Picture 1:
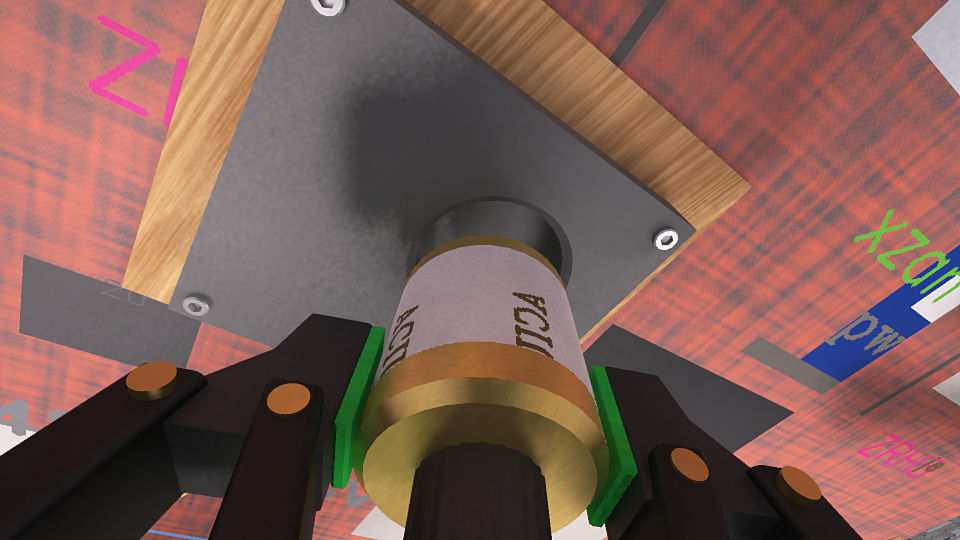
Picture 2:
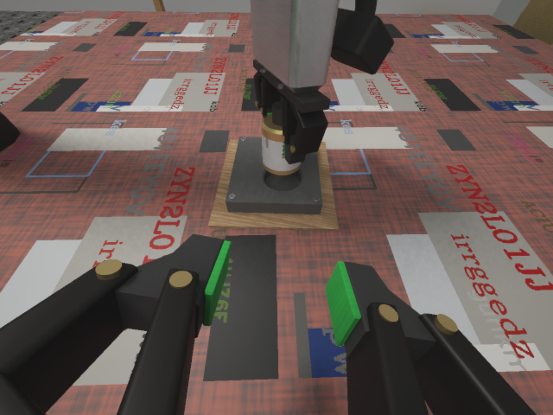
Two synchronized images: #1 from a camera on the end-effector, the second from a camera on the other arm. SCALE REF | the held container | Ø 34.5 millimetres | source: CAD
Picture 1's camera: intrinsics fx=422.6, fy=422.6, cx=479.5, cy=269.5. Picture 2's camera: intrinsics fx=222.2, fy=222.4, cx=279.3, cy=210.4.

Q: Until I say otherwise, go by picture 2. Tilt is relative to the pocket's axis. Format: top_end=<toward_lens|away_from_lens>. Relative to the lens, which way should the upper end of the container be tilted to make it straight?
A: top_end=toward_lens

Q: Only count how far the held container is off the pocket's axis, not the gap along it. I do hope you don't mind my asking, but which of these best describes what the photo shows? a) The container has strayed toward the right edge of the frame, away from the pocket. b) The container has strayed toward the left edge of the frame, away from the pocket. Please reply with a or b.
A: b

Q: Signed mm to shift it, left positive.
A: -1.3 mm

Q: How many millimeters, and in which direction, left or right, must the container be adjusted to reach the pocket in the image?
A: 1.3 mm, right

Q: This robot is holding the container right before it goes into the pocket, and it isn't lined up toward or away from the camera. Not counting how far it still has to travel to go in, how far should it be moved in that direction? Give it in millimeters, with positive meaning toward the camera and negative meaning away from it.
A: +1.8 mm
